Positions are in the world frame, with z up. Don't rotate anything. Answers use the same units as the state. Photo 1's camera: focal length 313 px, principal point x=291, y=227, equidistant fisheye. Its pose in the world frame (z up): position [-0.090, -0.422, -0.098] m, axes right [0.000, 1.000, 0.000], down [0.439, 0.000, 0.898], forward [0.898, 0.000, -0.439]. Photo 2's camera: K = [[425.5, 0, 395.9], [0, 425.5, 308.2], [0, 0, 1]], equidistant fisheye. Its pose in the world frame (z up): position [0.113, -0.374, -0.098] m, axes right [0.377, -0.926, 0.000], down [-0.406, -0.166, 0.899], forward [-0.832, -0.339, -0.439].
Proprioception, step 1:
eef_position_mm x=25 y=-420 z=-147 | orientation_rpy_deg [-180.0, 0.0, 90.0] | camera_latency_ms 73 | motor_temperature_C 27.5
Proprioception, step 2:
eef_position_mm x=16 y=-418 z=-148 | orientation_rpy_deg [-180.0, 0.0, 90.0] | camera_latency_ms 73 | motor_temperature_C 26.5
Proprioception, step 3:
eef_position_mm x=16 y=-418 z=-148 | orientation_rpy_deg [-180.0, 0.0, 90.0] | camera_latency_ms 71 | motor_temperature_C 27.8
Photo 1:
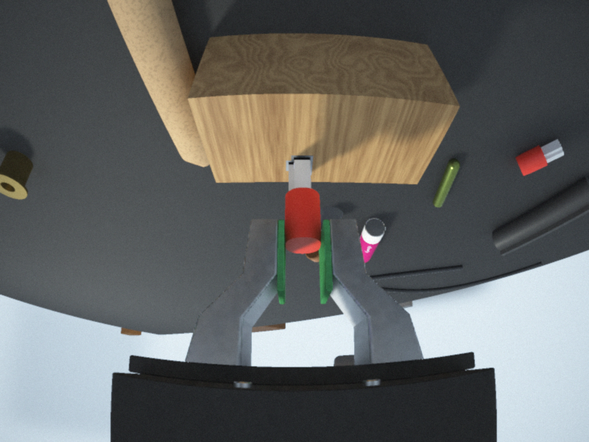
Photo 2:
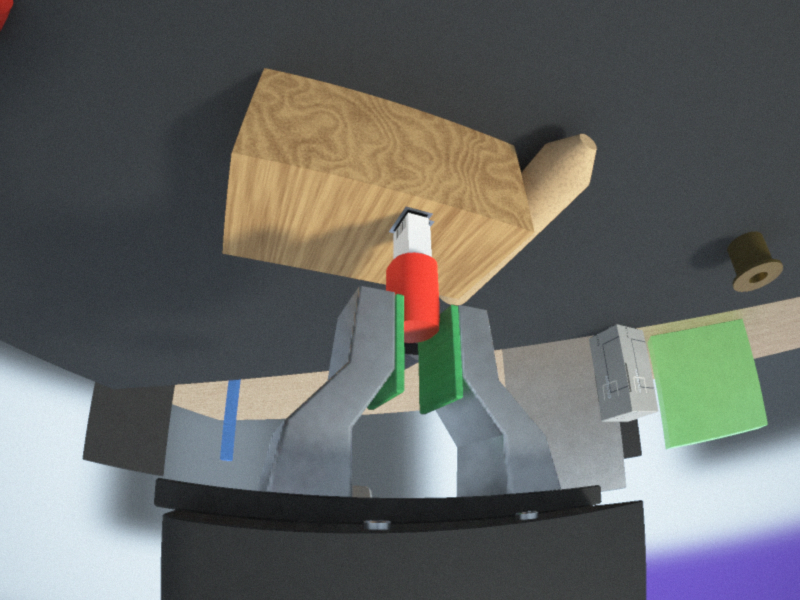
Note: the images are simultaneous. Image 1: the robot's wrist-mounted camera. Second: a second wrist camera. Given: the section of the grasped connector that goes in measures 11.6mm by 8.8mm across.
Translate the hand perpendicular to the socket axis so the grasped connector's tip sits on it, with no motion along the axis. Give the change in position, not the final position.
x=0 y=0 z=0
